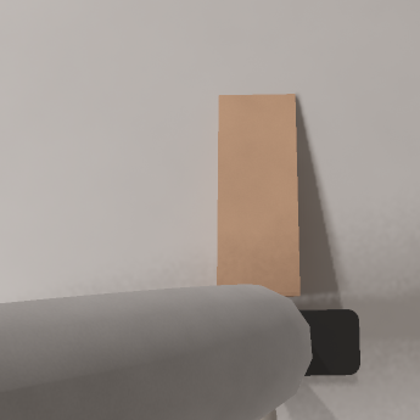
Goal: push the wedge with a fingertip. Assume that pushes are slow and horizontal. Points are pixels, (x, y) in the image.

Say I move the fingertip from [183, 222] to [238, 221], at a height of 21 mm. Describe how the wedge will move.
It slides along with almost no turn.
